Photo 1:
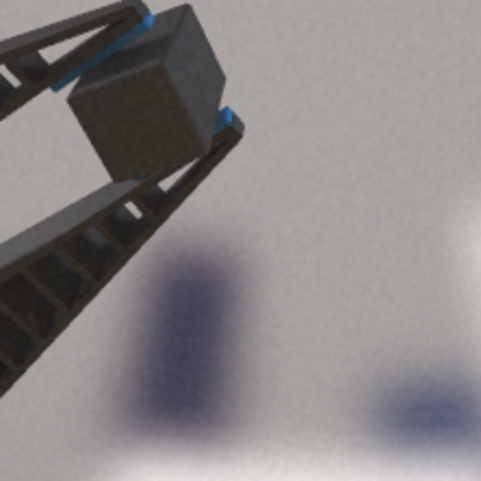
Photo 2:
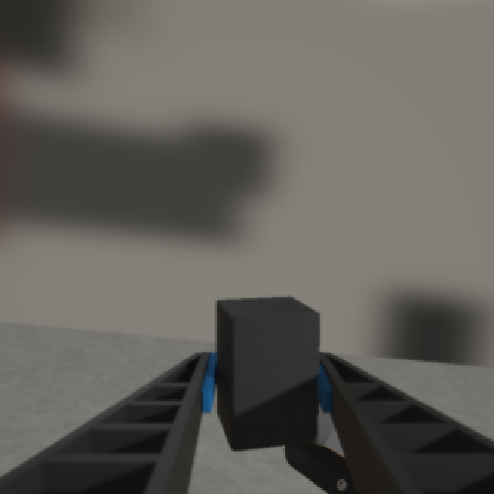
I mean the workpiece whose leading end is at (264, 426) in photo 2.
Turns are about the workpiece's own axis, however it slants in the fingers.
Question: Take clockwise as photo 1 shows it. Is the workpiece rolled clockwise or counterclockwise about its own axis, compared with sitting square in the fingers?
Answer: clockwise
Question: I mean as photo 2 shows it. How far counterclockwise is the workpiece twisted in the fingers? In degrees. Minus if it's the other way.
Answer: +14
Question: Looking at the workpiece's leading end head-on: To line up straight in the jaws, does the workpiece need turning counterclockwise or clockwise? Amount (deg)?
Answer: 14° counterclockwise
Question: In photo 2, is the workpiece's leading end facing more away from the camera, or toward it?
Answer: away
